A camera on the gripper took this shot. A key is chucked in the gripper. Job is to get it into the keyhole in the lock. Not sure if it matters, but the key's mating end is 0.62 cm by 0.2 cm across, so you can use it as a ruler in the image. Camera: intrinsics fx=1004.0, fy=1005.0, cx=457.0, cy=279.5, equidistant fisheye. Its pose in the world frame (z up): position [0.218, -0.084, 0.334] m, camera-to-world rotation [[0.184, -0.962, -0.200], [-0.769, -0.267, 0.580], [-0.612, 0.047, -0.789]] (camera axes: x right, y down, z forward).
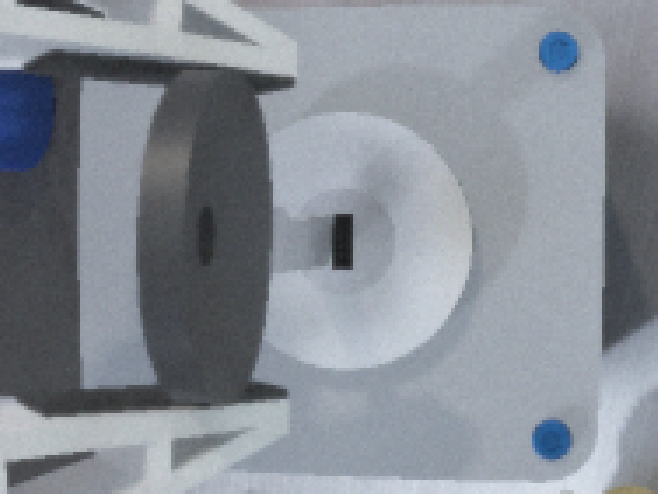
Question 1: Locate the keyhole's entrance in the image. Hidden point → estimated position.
(343, 241)
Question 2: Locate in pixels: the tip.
(324, 238)
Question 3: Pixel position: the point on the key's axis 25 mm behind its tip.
(274, 237)
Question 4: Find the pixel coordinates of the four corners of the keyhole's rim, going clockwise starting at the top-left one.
(333, 212), (353, 213), (352, 269), (333, 269)
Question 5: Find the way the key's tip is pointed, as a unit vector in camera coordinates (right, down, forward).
[0.05, -0.04, 1.00]
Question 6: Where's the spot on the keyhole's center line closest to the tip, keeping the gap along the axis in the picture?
(342, 241)
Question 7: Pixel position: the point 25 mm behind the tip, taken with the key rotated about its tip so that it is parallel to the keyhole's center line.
(271, 246)
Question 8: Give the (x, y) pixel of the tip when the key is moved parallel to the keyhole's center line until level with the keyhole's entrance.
(324, 238)
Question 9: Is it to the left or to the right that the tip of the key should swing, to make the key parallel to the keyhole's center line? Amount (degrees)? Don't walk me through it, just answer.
Right, 1 degree
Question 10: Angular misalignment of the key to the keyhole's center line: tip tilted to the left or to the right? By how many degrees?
Left, 1 degree
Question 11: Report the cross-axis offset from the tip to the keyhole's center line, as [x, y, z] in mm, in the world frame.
[0.1, -1.8, -1.2]
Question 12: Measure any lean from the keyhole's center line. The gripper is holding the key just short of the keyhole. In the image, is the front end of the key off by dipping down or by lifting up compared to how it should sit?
down
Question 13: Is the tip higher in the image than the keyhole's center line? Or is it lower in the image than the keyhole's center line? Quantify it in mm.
0 mm
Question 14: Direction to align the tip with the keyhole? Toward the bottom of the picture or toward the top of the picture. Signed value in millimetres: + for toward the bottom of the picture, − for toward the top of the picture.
0
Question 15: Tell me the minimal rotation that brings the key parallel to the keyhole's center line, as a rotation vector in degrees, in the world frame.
[0, -2, -1]
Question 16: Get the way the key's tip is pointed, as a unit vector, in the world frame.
[-0.16, 0.55, -0.82]
